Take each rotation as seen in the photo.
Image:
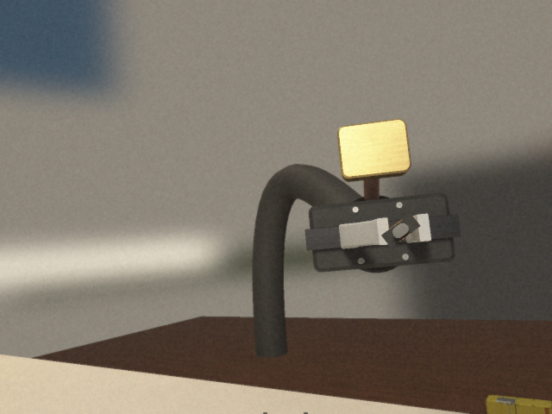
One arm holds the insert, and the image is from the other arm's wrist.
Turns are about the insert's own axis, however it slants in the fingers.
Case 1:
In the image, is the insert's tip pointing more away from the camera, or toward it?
Toward

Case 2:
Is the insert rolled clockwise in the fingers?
No

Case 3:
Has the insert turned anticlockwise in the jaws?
Yes
